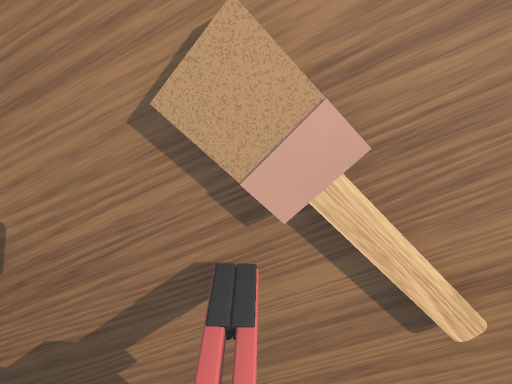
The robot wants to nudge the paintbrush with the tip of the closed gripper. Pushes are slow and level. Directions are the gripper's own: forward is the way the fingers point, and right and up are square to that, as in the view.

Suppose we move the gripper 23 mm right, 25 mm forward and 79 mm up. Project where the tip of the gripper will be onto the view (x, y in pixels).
(291, 90)

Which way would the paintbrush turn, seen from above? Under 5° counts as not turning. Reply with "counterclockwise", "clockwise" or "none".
clockwise

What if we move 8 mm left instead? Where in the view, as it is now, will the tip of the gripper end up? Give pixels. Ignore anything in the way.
(221, 271)

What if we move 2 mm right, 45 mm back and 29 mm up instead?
(225, 350)
